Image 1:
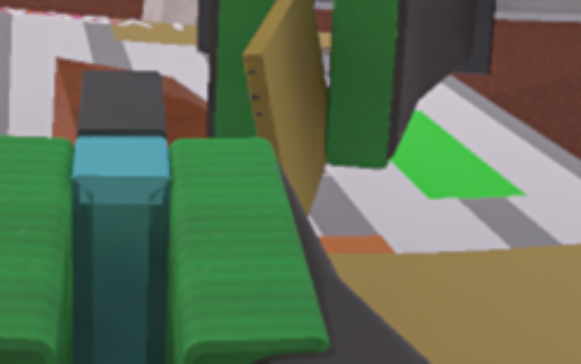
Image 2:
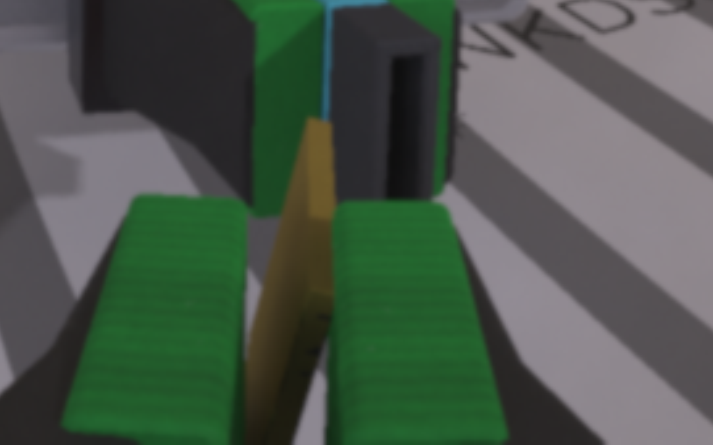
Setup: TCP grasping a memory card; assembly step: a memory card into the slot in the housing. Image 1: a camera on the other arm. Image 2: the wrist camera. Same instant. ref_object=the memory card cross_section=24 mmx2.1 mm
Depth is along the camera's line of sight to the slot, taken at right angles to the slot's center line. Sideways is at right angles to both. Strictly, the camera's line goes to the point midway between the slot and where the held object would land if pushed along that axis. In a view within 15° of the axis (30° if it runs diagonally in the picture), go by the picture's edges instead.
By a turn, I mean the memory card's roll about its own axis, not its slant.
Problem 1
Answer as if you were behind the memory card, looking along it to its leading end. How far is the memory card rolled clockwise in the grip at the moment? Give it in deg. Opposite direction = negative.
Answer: +12.2
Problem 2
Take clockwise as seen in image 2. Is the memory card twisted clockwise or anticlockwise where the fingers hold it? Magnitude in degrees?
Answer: Clockwise, 12.2°
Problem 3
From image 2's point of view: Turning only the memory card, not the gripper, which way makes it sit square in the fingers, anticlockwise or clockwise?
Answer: Anticlockwise
